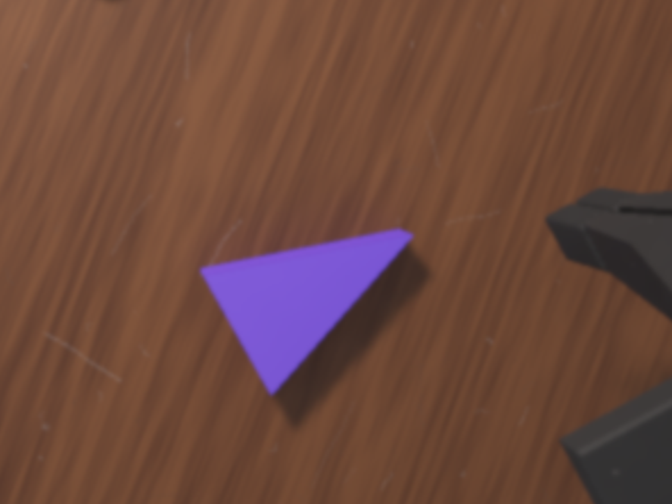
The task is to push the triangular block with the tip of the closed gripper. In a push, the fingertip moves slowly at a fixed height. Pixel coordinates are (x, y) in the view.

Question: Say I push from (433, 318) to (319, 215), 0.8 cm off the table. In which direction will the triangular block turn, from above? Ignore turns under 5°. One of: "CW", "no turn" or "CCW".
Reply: CCW
